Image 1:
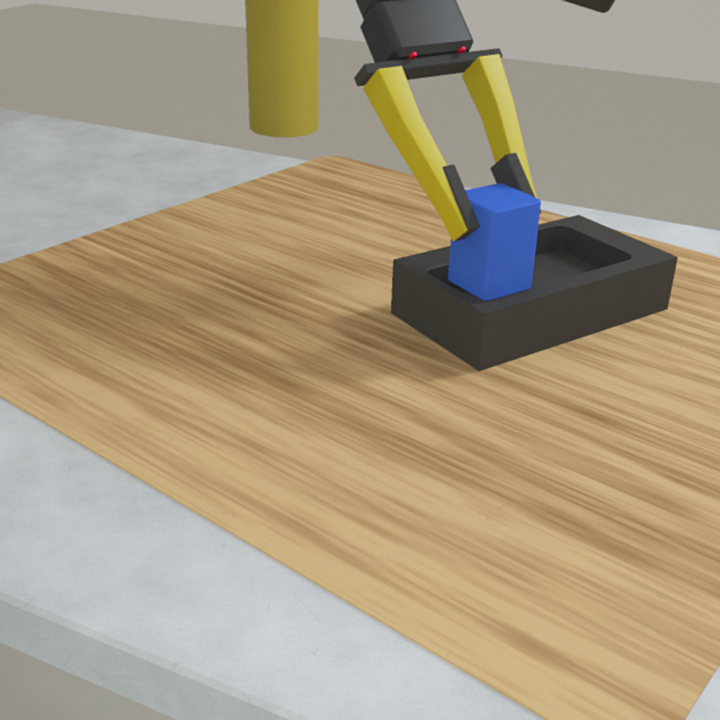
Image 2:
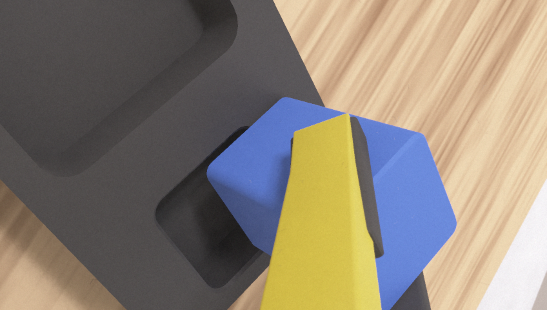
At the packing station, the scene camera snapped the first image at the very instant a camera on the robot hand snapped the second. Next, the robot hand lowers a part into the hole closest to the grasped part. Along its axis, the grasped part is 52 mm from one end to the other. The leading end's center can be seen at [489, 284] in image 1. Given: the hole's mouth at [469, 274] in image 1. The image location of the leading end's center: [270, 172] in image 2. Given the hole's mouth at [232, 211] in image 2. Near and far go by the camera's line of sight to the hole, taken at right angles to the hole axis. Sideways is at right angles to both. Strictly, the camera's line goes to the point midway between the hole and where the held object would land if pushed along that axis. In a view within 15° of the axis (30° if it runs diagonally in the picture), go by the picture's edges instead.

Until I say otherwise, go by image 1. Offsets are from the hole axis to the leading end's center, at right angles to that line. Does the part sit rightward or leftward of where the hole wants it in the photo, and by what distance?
Rightward, 11.6 mm

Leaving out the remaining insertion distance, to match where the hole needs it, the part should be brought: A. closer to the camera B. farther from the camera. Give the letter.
B

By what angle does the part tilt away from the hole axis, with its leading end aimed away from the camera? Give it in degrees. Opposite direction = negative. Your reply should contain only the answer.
0.1

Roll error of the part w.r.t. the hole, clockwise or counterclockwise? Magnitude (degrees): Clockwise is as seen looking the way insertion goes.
0.0°
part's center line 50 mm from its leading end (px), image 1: [497, 199]
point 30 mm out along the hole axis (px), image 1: [473, 225]
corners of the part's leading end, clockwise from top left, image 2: [204, 170], [285, 95], [326, 174], [256, 246]
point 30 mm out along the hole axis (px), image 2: [296, 247]
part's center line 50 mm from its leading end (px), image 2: [394, 227]
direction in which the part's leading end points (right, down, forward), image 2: [-0.60, -0.24, 0.76]
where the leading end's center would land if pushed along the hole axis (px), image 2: [270, 172]
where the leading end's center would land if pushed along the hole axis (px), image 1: [489, 284]
